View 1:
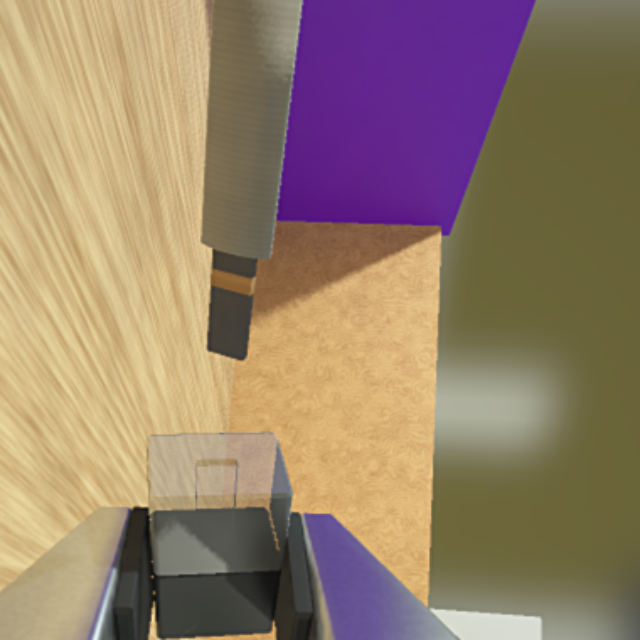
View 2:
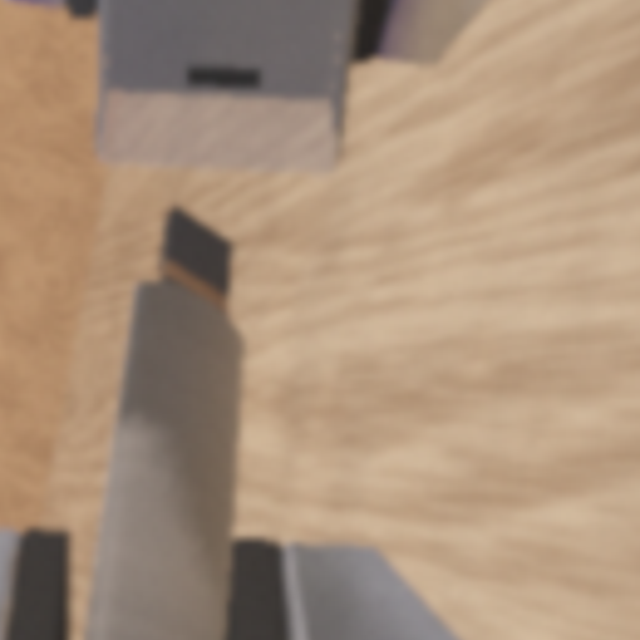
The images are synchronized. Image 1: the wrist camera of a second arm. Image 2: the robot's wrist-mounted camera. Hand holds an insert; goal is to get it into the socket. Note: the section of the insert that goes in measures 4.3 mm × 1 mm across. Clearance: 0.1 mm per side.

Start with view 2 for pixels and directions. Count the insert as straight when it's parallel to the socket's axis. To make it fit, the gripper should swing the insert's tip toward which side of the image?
Left
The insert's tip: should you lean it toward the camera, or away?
away
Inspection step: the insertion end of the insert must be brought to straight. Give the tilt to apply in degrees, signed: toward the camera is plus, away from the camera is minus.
-1.6°
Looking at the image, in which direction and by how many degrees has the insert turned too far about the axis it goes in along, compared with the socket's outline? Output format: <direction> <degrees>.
clockwise 31.4
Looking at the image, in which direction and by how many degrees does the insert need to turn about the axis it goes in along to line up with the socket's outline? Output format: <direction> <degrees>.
counterclockwise 31.4
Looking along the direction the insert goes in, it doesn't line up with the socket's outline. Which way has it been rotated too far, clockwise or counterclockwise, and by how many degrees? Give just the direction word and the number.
clockwise 31.4
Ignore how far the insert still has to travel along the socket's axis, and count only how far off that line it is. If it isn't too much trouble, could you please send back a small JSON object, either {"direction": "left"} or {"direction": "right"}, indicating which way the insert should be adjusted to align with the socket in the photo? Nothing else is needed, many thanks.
{"direction": "right"}
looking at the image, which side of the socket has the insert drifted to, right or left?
left
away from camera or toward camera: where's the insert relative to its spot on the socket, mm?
away from camera, 5.0 mm
